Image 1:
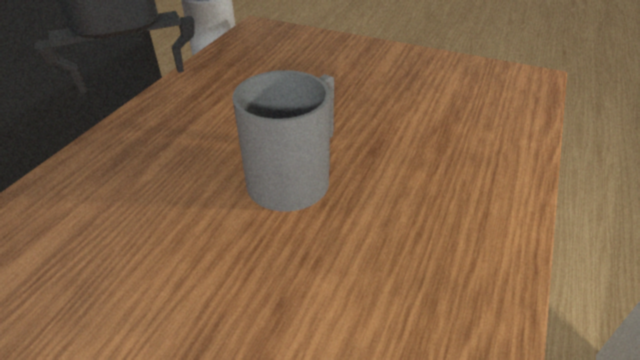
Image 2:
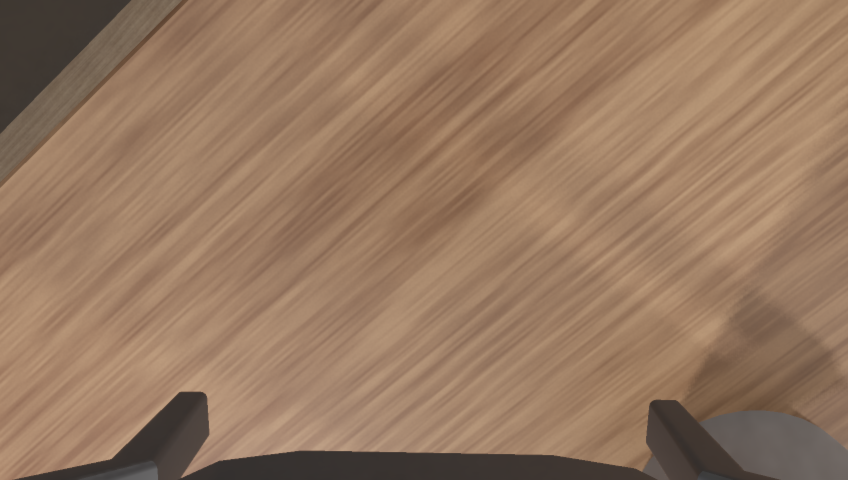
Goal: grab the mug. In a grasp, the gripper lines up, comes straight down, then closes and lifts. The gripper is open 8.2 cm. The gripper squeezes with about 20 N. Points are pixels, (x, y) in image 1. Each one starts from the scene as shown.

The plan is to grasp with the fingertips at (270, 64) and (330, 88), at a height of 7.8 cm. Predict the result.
A finger hits the mug on the way in.

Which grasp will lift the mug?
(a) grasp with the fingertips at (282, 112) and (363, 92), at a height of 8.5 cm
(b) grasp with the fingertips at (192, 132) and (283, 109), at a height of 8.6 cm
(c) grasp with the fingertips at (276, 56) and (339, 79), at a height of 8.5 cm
(b)

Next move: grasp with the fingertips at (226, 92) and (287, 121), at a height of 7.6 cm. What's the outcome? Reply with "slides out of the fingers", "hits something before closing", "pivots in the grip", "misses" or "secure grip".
secure grip

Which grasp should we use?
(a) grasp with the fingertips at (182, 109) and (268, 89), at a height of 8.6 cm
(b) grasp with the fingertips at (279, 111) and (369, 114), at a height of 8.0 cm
(b)

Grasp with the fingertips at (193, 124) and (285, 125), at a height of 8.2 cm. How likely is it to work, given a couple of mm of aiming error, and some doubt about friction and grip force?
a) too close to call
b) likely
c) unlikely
a
